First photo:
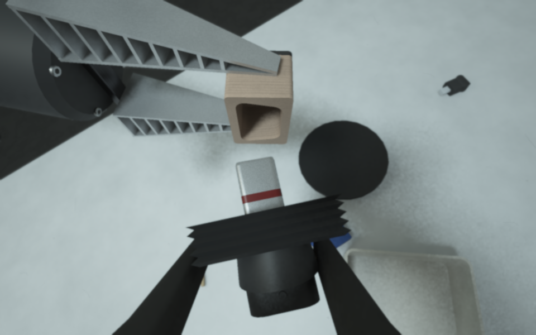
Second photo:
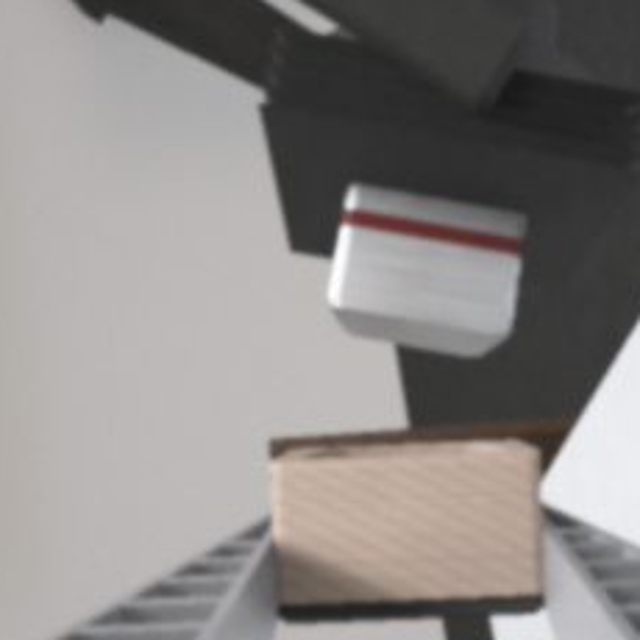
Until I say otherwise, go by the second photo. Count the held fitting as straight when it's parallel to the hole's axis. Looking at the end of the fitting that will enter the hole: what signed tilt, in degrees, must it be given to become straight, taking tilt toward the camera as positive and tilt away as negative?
-13°

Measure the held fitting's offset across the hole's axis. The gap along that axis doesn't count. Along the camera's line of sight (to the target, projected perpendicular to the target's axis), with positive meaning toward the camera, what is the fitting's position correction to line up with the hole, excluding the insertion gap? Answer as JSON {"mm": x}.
{"mm": -1.4}

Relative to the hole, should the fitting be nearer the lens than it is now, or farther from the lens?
Farther

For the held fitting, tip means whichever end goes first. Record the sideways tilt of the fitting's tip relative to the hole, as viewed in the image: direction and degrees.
Left, 12°

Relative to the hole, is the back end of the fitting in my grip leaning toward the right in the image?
Yes

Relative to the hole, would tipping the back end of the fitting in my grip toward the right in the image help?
No

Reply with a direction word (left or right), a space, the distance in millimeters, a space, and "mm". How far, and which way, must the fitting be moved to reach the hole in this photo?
left 2.7 mm

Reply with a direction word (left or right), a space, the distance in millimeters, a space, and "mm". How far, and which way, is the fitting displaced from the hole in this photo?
right 2.7 mm
